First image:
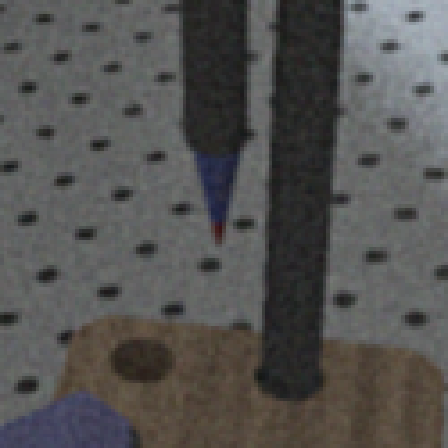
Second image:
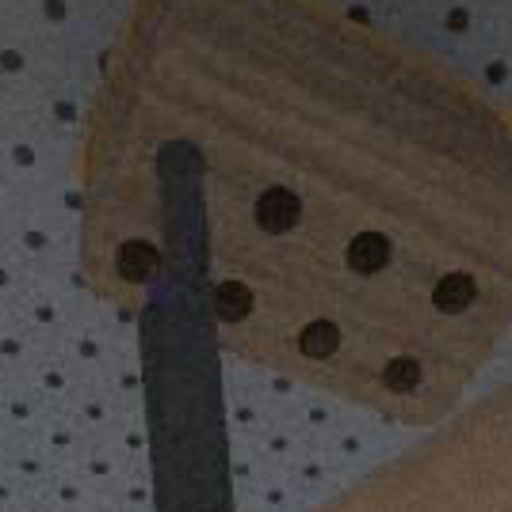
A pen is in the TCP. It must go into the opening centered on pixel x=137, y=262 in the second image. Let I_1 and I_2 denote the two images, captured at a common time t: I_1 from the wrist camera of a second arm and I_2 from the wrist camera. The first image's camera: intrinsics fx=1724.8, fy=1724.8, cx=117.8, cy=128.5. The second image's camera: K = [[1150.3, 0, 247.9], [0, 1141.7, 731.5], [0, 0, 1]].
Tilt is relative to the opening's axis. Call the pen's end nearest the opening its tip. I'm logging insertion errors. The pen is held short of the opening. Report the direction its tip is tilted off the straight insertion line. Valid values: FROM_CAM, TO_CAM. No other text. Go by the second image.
TO_CAM
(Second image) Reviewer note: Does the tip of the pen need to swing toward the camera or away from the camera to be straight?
The tip needs to swing 3° away from the camera.
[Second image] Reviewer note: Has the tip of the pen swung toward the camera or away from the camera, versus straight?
The tip has swung 3° toward the camera.
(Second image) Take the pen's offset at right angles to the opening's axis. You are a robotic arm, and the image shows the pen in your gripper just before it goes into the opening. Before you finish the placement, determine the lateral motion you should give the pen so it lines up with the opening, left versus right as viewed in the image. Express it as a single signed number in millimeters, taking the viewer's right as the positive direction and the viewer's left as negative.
-3 mm
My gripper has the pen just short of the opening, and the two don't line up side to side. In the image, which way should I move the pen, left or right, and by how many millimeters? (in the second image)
Left, 3 mm
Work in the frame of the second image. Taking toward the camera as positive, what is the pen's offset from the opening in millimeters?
9 mm
